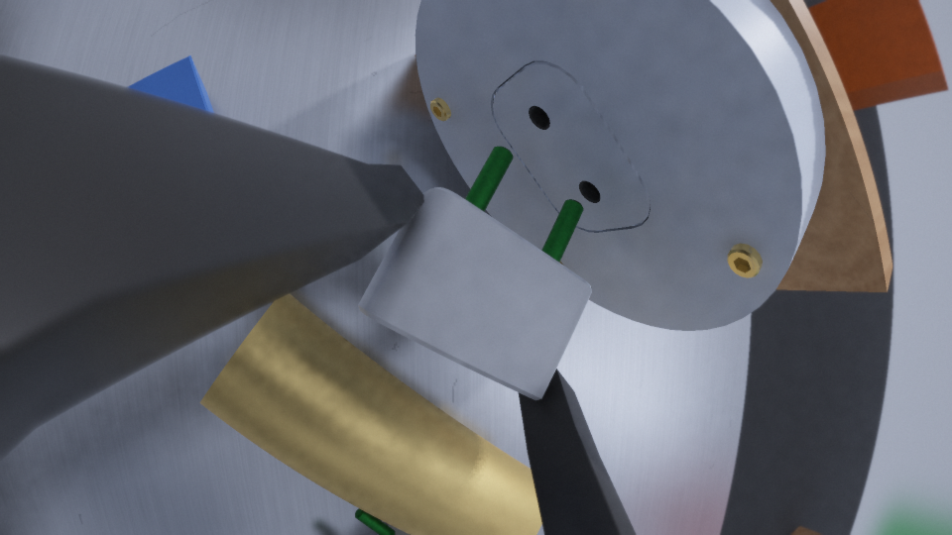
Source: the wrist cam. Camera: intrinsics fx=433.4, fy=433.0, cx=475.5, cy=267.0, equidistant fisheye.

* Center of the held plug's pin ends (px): (541, 178)
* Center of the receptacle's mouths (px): (565, 155)
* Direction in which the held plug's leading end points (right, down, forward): [0.45, -0.87, 0.19]
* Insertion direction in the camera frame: [0.71, -0.64, 0.31]
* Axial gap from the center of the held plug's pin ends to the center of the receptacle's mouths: 7.6 mm
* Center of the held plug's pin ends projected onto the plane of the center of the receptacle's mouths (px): (564, 158)
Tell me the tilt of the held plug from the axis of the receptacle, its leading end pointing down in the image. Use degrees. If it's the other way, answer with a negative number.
-20
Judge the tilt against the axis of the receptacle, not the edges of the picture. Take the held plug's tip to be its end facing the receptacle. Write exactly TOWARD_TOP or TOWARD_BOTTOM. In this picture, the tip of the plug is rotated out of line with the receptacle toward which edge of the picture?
TOWARD_TOP
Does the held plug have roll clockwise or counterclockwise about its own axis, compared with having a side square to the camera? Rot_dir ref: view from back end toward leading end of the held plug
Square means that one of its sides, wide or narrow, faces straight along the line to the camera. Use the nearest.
Clockwise
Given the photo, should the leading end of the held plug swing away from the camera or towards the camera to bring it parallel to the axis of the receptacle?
Away
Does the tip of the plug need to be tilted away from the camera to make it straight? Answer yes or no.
yes
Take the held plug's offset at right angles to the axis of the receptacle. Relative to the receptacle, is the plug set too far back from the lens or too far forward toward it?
Too far back from the lens, 1.1 mm.
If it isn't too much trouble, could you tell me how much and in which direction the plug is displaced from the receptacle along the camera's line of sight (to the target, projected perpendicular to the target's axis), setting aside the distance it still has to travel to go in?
1.1 mm away from the camera
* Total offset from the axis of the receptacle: 1.2 mm
